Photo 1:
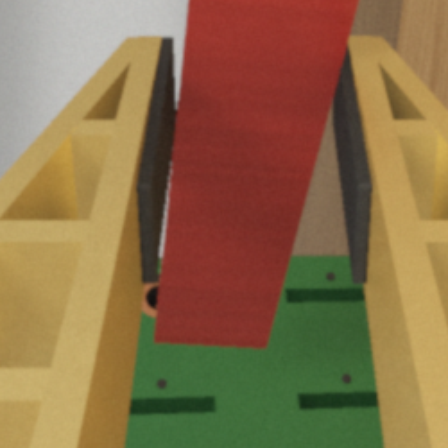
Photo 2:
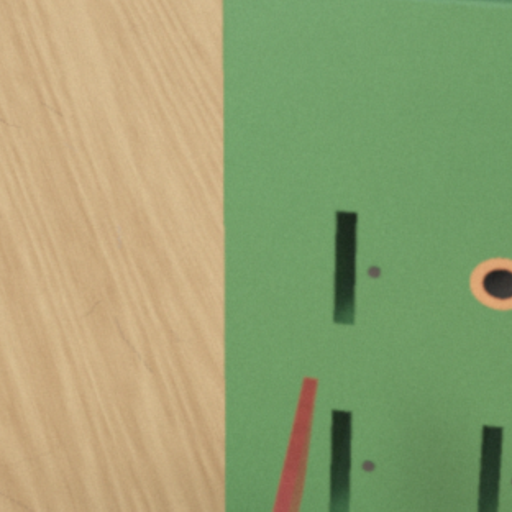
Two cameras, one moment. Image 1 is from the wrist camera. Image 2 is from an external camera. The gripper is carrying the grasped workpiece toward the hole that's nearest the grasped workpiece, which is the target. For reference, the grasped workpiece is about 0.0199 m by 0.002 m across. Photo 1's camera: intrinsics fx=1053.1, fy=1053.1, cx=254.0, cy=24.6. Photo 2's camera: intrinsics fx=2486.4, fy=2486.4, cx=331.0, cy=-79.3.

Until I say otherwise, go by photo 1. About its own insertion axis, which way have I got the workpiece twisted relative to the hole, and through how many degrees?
Clockwise, through 5 degrees.
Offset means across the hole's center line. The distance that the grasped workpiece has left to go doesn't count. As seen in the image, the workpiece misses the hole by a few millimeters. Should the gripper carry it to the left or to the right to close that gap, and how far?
To the left, 6.6 mm
